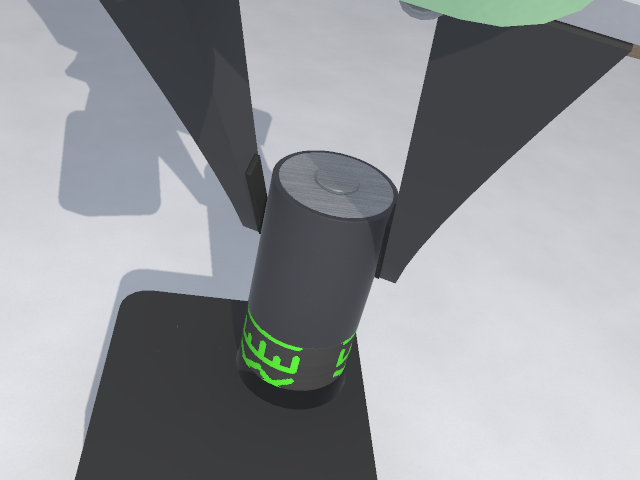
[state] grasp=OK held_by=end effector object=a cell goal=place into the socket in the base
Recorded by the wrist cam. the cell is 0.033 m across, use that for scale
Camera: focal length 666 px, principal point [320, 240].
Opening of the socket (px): [291, 364]
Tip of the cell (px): [293, 349]
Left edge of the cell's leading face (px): [241, 335]
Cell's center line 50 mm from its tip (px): [327, 217]
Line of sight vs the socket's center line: 43.5°
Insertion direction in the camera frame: [-0.21, 0.79, 0.58]
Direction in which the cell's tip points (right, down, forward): [-0.20, 0.79, 0.58]
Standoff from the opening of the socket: 6.5 mm
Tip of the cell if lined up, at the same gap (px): [295, 350]
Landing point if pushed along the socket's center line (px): [289, 363]

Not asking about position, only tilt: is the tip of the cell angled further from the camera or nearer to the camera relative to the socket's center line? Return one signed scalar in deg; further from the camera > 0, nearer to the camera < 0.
0.0

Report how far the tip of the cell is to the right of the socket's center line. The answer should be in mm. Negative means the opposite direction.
-0.6
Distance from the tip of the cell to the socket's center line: 0.6 mm
